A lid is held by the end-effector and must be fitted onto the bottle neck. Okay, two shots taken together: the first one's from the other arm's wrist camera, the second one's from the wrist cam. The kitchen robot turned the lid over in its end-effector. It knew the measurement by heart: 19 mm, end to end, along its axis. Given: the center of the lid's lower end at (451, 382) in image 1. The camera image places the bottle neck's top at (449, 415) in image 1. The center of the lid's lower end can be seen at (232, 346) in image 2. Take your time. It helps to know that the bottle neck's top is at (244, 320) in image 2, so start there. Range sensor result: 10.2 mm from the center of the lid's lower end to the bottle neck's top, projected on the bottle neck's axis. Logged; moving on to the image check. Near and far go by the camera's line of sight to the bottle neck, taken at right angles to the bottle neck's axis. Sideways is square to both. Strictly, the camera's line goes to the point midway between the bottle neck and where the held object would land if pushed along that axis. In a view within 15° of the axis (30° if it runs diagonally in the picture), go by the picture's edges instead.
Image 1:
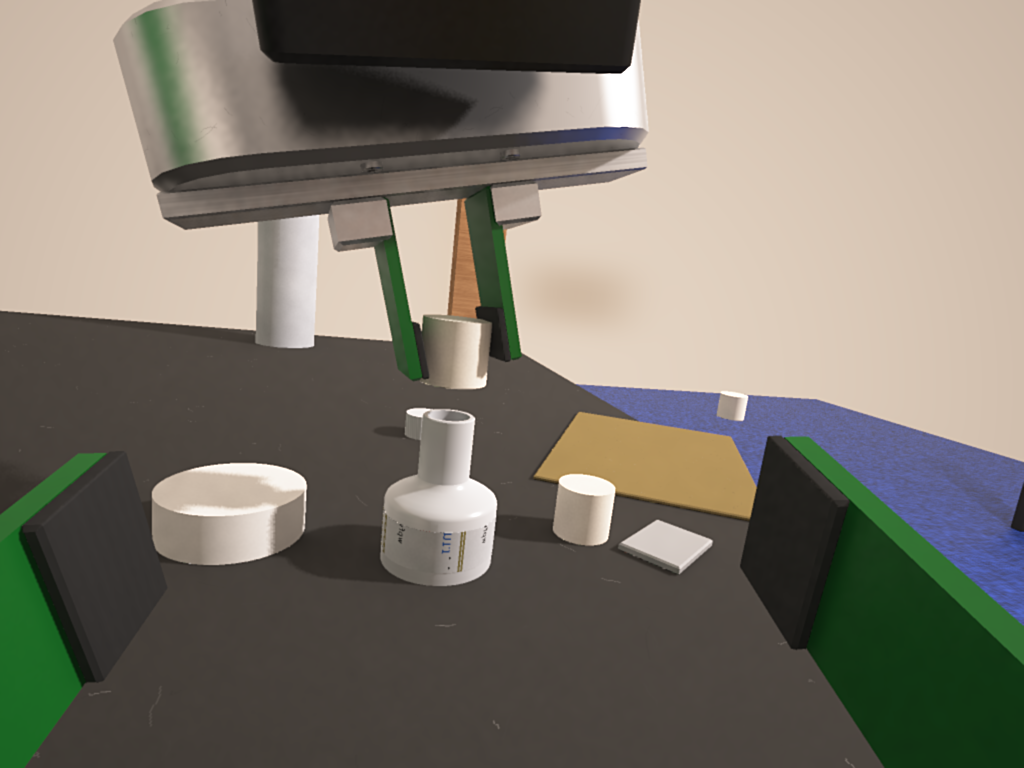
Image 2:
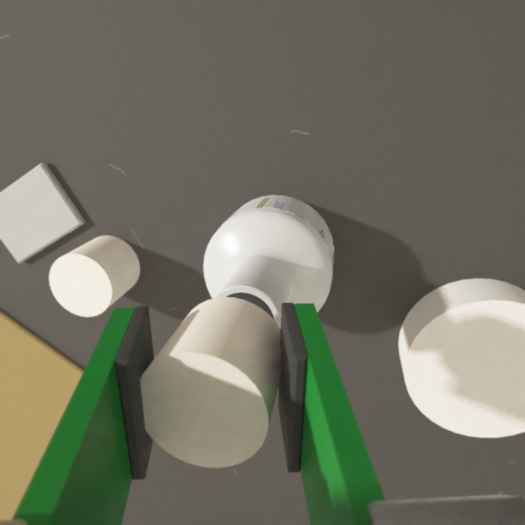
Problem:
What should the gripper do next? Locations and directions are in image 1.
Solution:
It's lined up and straight, so push it straight on.
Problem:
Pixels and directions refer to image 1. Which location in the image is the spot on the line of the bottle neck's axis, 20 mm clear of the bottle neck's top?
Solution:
(455, 349)
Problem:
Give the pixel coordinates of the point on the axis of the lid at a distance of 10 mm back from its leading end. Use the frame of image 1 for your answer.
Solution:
(455, 348)
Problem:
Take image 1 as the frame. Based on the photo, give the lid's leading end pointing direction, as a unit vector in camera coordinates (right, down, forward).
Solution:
[-0.11, 0.98, 0.18]
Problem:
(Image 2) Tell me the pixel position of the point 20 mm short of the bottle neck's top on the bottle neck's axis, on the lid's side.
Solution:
(217, 377)
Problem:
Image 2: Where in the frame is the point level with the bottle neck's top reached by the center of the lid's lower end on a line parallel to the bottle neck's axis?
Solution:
(244, 320)
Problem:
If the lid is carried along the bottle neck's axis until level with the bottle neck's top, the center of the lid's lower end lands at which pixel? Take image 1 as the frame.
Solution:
(448, 415)
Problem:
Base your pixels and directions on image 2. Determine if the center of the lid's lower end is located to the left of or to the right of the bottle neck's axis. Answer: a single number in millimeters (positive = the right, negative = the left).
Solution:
0
